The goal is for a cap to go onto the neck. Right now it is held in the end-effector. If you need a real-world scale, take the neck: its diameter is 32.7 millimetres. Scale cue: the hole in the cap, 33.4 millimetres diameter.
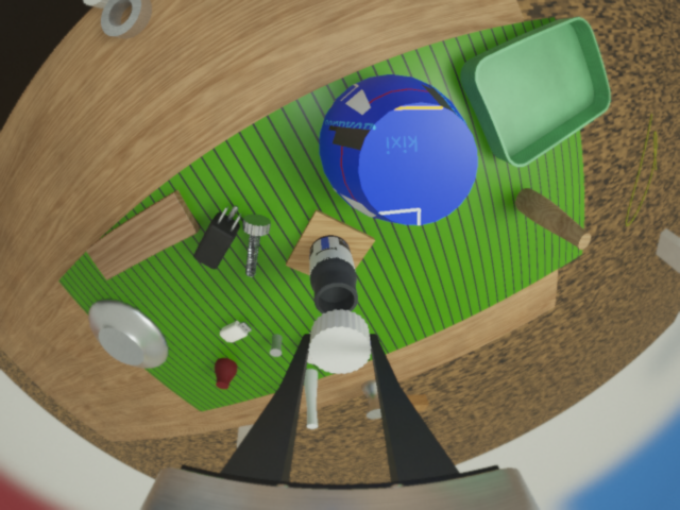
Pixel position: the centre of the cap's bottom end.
(339, 333)

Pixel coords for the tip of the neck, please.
(336, 301)

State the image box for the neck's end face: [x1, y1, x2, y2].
[315, 284, 357, 316]

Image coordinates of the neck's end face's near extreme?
(334, 284)

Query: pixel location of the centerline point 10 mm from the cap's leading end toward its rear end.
(339, 342)

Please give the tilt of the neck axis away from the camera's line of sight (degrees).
40.0

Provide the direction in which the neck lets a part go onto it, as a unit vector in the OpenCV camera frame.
[-0.10, -0.51, 0.86]

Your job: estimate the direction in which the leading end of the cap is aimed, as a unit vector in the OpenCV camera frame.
[0.00, -0.36, 0.93]

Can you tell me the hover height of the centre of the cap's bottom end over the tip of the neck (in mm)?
32.0

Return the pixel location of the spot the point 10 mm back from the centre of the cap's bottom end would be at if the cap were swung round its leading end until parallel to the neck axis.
(341, 344)

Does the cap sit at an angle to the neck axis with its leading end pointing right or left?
right

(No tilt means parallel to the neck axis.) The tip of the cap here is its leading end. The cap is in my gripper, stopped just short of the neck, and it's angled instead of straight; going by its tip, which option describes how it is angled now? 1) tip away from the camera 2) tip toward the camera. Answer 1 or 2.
1

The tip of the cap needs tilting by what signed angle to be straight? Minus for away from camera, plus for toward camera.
+9.9°
